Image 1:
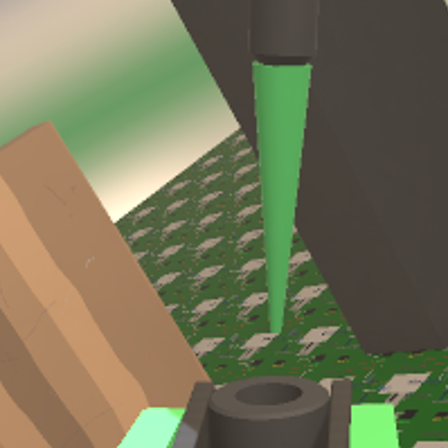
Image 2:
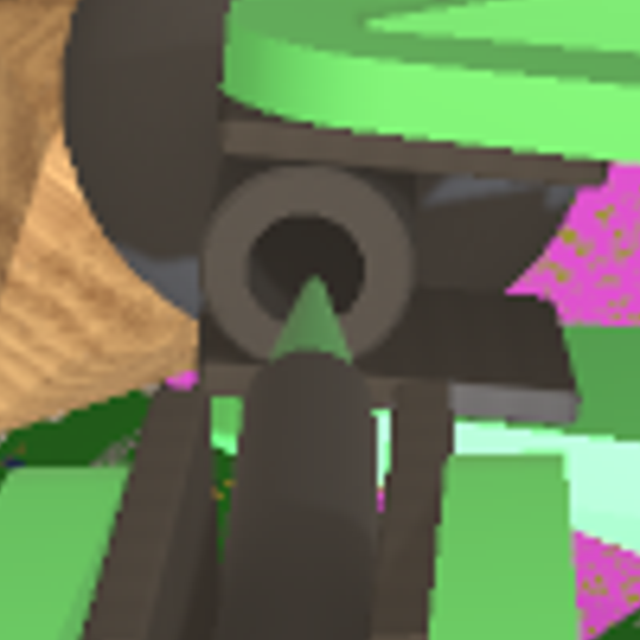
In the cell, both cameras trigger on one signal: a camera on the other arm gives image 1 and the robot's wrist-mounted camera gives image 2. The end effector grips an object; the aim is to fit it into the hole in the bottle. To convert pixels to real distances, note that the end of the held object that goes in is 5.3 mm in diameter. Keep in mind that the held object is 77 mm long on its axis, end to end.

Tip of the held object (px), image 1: (275, 331)
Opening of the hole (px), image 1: (268, 393)
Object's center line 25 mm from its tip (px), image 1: (282, 68)
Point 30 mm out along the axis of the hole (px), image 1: (253, 85)
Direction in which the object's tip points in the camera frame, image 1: [-0.06, 0.95, 0.30]
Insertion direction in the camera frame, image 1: [0.02, 0.96, 0.28]
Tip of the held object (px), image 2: (314, 288)
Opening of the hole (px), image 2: (305, 271)
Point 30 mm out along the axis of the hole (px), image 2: (279, 449)
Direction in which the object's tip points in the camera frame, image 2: [-0.09, -0.19, 0.98]
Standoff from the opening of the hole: 7 mm
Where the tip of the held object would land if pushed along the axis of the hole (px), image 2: (318, 254)
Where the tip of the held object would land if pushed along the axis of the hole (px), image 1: (278, 395)
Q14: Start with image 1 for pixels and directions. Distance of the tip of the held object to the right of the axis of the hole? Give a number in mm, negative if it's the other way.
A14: 1
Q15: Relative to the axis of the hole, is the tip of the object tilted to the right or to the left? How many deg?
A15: Left, 3.9°
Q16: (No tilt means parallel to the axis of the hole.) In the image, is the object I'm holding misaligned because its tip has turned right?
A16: No
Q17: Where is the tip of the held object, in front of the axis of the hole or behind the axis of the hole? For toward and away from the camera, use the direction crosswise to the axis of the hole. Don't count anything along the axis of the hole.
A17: In front
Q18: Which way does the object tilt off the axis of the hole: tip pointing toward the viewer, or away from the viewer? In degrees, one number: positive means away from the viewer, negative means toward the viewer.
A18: 1.6
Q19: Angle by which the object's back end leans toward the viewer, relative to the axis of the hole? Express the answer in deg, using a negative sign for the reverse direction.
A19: 1.6
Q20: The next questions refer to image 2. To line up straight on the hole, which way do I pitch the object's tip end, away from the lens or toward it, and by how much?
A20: Toward the lens, 4.0°
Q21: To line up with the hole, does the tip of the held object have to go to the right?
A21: No
